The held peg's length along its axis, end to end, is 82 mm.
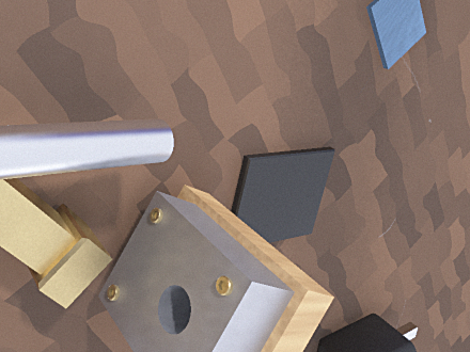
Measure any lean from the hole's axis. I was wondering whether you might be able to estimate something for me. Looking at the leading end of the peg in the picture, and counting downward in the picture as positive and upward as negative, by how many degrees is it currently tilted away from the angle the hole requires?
-21°
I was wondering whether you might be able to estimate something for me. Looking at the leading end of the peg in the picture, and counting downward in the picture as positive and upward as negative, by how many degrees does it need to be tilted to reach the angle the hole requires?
+21°
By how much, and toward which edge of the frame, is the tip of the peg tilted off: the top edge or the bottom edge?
21° toward the top edge
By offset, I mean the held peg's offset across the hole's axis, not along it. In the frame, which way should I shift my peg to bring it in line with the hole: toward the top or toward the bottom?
bottom
